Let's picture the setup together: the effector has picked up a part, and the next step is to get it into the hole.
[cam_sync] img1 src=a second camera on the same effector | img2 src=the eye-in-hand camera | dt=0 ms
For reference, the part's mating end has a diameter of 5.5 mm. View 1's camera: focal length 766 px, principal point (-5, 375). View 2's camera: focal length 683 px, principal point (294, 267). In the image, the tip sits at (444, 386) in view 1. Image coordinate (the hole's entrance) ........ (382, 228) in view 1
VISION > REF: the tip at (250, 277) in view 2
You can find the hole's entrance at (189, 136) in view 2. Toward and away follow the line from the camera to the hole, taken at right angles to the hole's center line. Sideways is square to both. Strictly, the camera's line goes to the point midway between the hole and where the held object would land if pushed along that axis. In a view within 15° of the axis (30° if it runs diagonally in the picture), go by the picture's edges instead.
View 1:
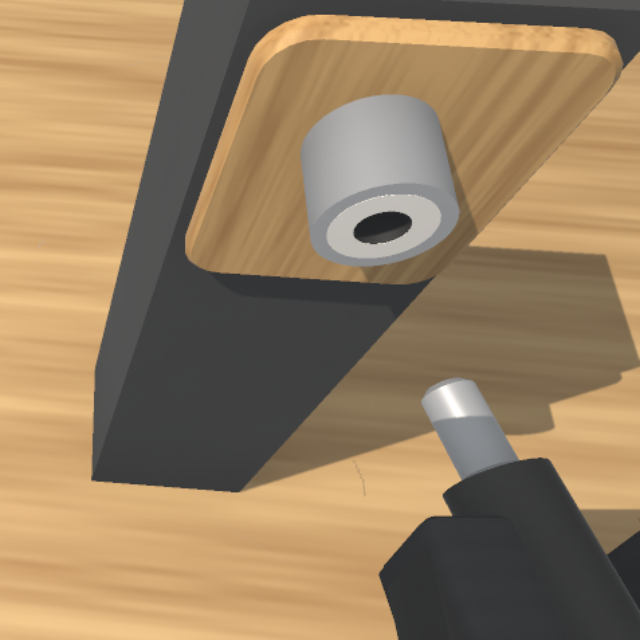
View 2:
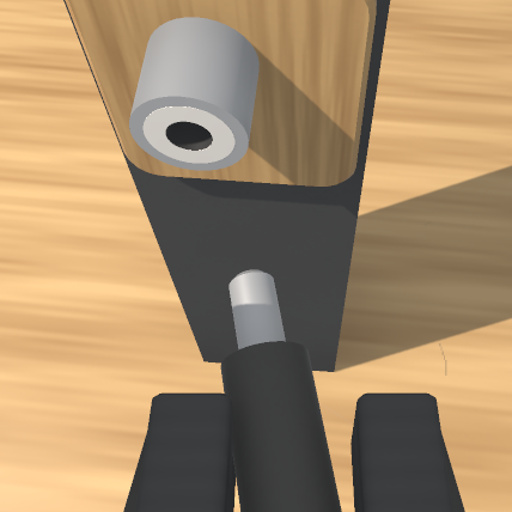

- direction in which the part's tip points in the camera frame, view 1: [-0.18, -0.85, 0.50]
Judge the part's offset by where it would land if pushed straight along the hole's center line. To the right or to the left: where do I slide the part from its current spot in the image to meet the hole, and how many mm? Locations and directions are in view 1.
To the left, 3.1 mm
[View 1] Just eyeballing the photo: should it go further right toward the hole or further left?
It should go further left.
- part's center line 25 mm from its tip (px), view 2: (286, 484)
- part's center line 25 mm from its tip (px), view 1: (571, 618)
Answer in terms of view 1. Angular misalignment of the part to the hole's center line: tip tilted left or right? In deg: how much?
left, 15.2°
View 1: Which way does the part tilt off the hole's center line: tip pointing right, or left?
left
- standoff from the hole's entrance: 14.1 mm
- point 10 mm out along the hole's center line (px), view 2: (175, 207)
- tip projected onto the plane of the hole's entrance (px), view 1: (423, 278)
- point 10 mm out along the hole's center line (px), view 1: (395, 307)
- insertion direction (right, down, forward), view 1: [0.09, -0.89, 0.44]
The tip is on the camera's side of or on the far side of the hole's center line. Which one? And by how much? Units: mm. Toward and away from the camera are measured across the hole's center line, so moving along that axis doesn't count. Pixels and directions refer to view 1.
far side, 11.7 mm
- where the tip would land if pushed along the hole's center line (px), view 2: (262, 181)
